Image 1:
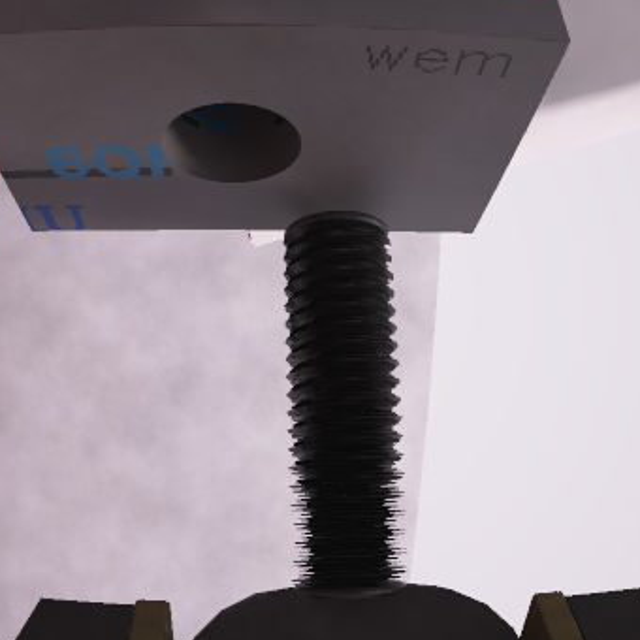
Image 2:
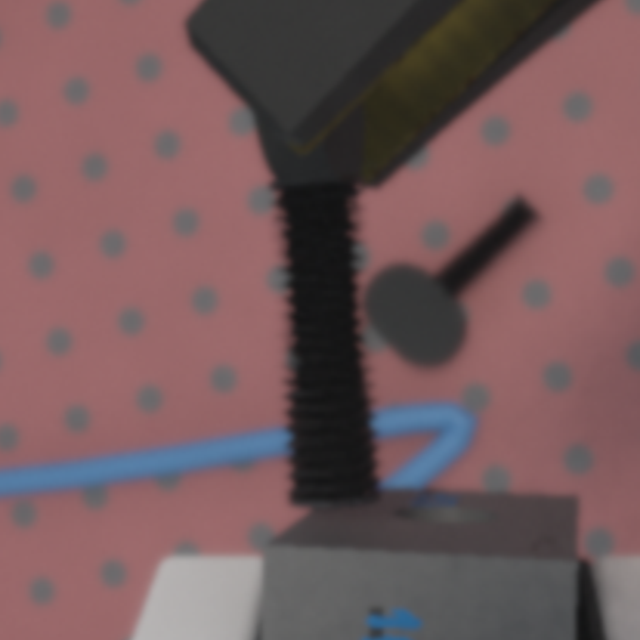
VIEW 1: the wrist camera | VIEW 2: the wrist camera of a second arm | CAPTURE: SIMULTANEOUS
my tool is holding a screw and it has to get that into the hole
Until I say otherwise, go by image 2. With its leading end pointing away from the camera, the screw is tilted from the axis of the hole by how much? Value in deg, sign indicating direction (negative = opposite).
0
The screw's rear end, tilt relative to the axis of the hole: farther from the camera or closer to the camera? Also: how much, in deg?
0°
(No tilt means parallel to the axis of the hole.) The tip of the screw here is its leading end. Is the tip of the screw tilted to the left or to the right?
The tip is tilted to the right.
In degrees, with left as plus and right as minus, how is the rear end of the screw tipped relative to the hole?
+5°
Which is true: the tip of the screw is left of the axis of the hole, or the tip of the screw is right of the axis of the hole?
Left
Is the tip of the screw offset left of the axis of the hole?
Yes
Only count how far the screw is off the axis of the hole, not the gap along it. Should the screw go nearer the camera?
No
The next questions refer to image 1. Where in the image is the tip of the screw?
(336, 231)
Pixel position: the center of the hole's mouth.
(231, 145)
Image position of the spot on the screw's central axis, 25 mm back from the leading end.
(349, 581)
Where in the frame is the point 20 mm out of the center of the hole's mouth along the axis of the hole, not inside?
(224, 454)
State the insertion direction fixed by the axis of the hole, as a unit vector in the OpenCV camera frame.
[-0.01, -0.92, 0.39]
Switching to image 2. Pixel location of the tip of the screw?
(335, 501)
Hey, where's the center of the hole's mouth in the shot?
(445, 514)
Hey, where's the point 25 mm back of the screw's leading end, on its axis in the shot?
(316, 190)
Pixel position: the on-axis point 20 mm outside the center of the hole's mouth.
(453, 280)
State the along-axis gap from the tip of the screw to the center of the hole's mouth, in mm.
1.8 mm
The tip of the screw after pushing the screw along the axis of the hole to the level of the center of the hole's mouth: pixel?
(334, 523)
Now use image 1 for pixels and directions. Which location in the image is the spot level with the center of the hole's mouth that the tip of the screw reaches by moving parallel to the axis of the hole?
(335, 210)
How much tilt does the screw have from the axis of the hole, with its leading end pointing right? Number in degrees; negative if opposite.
-1
